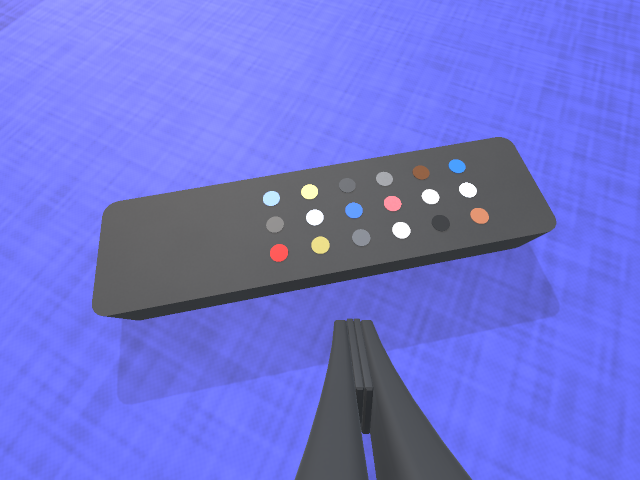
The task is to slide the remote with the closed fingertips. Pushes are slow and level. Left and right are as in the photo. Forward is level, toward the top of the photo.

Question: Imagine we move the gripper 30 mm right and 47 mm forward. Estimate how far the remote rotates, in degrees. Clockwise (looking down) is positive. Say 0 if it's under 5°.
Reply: -14
